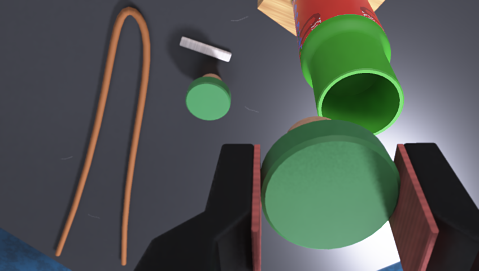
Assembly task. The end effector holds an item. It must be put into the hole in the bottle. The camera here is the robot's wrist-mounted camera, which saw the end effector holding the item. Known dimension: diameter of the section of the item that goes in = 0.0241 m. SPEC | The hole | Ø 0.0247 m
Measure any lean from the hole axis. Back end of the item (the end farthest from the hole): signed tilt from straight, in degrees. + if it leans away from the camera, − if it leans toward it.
-8°

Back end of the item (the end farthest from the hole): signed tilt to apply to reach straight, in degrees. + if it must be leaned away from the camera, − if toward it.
8°

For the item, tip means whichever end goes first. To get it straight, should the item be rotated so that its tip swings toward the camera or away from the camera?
Toward the camera

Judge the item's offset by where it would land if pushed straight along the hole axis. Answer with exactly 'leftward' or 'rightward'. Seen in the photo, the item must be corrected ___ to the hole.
rightward

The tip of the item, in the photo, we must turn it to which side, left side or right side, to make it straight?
right

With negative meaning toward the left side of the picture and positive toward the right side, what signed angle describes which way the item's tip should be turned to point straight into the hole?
+5°

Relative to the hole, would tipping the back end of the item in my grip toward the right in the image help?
No
